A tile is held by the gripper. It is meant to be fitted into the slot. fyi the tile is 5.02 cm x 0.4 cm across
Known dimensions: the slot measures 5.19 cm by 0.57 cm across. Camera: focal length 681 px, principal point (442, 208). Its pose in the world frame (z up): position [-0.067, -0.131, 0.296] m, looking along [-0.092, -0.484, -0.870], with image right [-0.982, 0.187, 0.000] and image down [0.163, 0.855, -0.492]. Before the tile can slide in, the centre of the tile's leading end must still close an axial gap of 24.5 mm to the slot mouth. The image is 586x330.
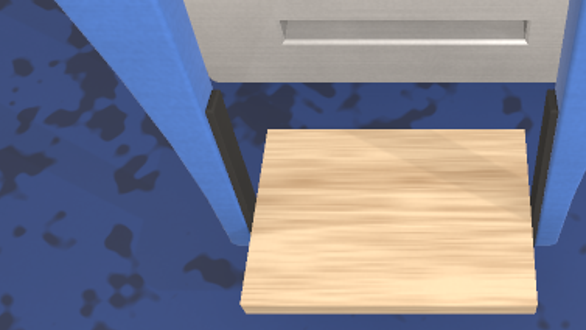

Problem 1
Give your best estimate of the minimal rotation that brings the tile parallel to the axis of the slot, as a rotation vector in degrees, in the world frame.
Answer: [0, 0, 0]
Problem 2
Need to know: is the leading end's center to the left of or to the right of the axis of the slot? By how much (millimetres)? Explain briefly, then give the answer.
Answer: Leading end at (396, 134), slot at (404, 32)
Gap along the axis ≈ 24.5 mm
Pushed straight in, it lands at (400, 41)
Its miss has a component of 3.1 px left
Scale that way ≈ 4.69 px/mm
Offset = 3.1 / 4.69 = 0.7 mm
=> left, 0.7 mm
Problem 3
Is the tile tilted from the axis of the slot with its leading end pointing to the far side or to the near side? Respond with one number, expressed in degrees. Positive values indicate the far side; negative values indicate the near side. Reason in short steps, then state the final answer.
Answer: If it were straight, the tile would be seen about 54° from end-on
It's seen about 54° from end-on
Its tail end leans 54 - 54 = 0°
=> 0
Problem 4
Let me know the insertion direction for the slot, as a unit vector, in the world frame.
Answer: [-0.19, -0.98, 0.00]
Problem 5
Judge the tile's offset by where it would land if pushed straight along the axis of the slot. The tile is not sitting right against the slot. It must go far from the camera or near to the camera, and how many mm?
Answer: Near to the camera, by 2.8 mm.
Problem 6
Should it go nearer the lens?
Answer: Yes
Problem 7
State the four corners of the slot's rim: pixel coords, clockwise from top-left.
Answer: (278, 22), (527, 22), (525, 41), (284, 41)
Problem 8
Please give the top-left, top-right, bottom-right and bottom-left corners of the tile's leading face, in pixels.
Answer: (267, 128), (524, 128), (522, 140), (272, 140)
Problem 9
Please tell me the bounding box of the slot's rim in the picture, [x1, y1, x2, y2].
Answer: [278, 22, 527, 41]
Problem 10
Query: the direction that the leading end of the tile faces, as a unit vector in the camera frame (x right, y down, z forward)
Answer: [0.00, -0.87, 0.50]
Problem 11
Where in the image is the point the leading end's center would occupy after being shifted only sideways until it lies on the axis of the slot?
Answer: (400, 126)
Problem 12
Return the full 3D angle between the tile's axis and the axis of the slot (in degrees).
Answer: 0 degrees
